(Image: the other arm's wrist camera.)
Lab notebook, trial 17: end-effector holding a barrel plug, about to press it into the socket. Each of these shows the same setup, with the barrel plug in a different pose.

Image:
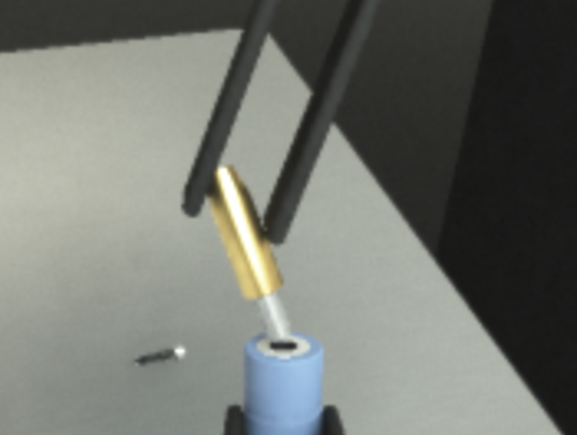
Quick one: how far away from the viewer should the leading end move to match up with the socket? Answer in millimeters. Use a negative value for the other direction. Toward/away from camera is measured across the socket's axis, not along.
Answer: 2
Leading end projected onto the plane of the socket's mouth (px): (281,349)

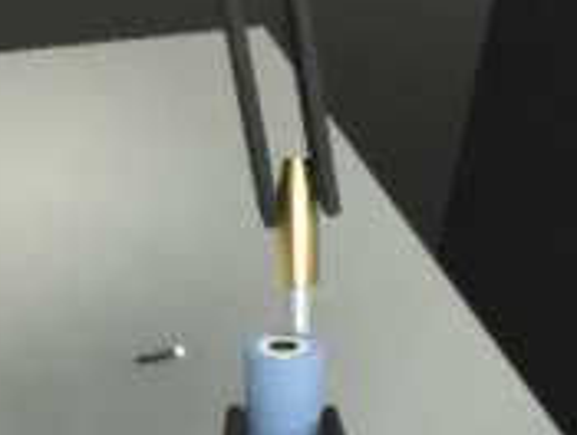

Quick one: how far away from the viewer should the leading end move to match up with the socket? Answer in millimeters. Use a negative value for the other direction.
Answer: -4
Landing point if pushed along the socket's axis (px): (298,338)

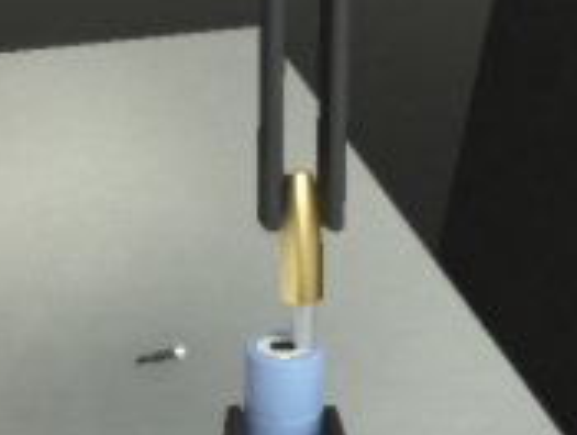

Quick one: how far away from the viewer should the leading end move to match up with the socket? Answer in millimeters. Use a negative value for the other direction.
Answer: 0
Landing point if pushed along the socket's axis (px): (303,345)

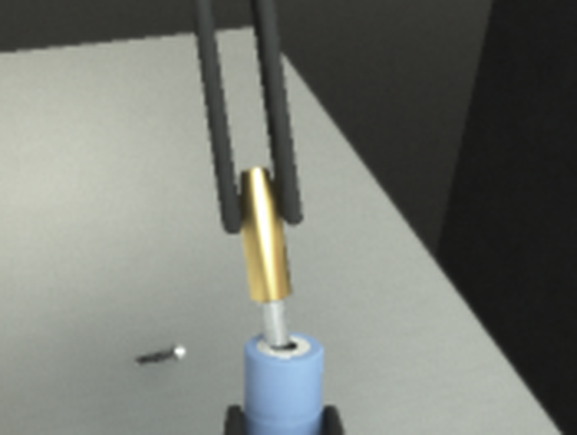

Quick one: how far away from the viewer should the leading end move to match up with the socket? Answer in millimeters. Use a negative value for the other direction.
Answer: 1
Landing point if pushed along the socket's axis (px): (277,347)

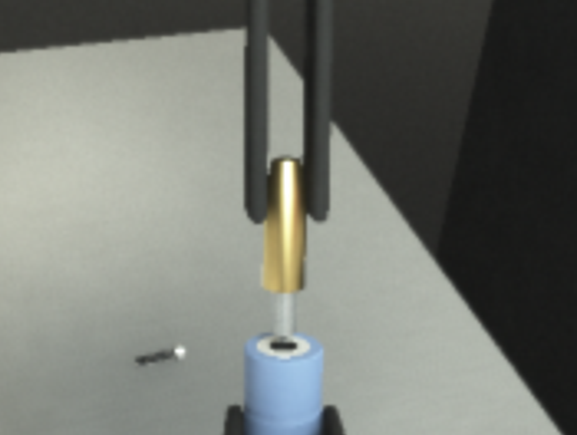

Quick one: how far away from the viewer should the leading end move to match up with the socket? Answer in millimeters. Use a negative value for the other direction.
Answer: 0
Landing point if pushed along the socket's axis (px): (283,345)

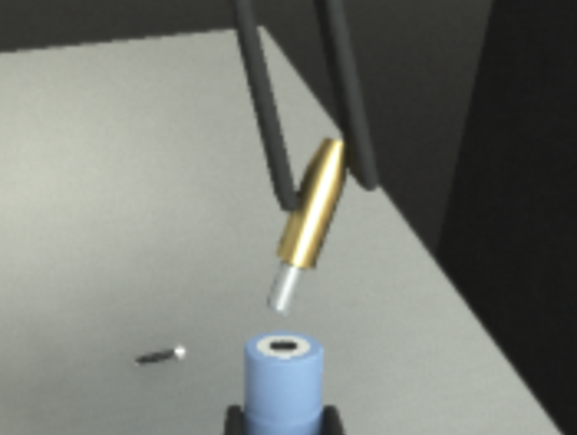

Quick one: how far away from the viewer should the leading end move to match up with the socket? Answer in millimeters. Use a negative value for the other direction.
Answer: 1
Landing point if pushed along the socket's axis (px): (276,346)

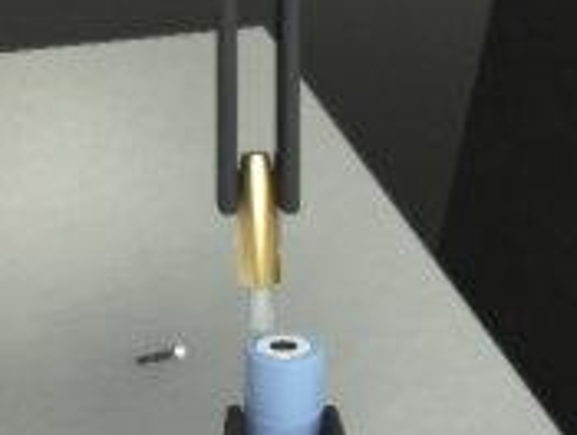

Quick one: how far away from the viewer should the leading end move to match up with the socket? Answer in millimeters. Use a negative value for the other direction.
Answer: 0
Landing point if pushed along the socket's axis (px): (260,345)
